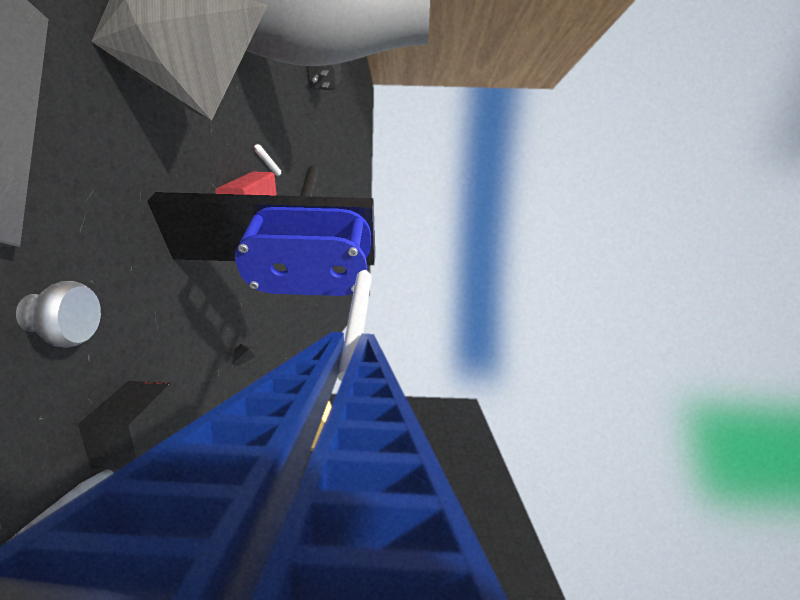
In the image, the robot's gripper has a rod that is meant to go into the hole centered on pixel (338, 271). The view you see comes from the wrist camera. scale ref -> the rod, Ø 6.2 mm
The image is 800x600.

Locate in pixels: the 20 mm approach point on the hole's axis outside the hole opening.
[331, 301]

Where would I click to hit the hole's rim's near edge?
[339, 265]

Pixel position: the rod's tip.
[364, 271]

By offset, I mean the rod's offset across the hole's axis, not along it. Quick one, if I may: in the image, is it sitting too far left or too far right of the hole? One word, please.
right

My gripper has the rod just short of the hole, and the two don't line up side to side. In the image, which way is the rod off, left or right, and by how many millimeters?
Right, 11.4 mm

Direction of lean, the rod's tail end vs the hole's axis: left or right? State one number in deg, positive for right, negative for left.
-1

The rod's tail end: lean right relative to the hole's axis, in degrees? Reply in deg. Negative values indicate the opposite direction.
-1

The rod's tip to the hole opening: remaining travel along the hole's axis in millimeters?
6.3 mm

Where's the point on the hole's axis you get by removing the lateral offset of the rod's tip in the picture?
[336, 280]

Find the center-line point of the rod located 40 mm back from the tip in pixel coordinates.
[353, 339]

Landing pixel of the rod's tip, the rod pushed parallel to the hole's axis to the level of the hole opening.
[366, 262]

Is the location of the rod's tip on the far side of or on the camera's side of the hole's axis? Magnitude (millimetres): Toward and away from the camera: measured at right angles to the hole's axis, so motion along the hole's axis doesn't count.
Camera's side, 8.0 mm
